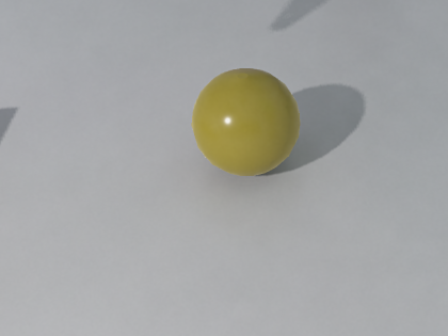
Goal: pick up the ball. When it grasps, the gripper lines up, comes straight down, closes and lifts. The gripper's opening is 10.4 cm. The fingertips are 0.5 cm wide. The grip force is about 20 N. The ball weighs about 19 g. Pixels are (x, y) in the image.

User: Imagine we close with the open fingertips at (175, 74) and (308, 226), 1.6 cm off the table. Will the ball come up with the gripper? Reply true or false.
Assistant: true
